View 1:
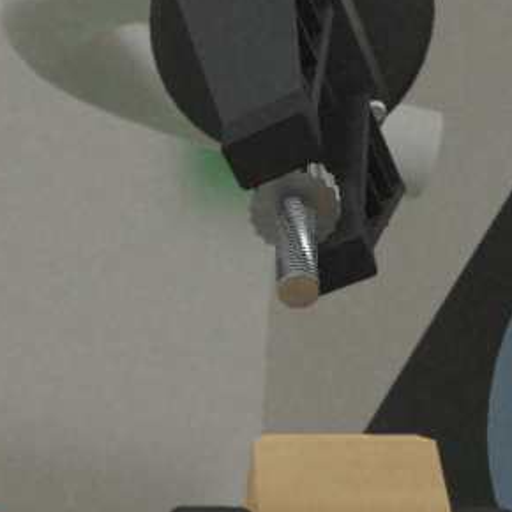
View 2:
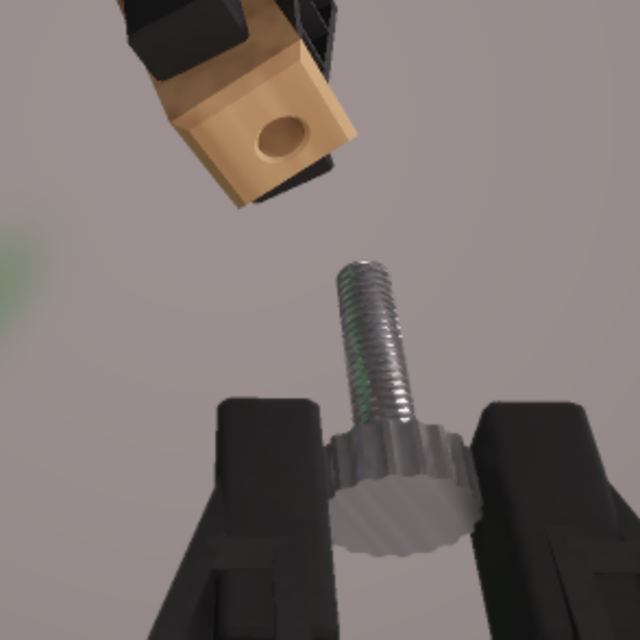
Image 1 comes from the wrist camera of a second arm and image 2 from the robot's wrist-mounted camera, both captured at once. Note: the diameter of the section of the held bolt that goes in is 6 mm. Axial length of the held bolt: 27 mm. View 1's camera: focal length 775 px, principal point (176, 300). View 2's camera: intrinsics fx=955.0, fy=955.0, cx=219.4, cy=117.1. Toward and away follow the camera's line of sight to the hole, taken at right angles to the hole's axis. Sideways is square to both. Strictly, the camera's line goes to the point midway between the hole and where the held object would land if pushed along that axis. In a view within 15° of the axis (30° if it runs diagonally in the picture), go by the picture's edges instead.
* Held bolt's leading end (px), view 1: (298, 291)
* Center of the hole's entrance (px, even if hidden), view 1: (316, 464)
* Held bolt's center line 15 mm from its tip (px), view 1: (295, 234)
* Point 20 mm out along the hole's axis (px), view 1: (300, 323)
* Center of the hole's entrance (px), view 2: (282, 140)
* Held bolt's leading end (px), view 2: (362, 277)
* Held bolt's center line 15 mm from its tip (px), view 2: (381, 398)
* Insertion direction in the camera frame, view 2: [-0.29, -0.57, 0.77]
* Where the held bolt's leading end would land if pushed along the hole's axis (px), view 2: (282, 139)
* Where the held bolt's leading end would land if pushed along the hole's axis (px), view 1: (317, 463)
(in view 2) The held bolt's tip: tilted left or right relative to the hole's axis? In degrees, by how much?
16.6 deg right
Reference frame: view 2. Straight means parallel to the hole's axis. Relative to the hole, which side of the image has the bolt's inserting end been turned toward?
Right
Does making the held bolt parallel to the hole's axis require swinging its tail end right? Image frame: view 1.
No
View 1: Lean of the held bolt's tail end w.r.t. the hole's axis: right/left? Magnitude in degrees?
2.2 deg right
